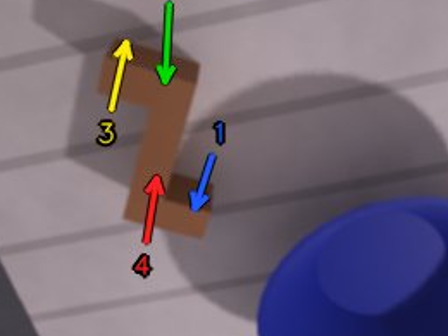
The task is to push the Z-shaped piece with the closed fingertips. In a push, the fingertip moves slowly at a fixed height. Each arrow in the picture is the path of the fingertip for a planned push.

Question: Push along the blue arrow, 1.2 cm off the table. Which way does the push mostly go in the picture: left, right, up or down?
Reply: down

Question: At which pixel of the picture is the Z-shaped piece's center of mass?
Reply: (160, 142)

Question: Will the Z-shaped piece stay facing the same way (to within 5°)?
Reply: No
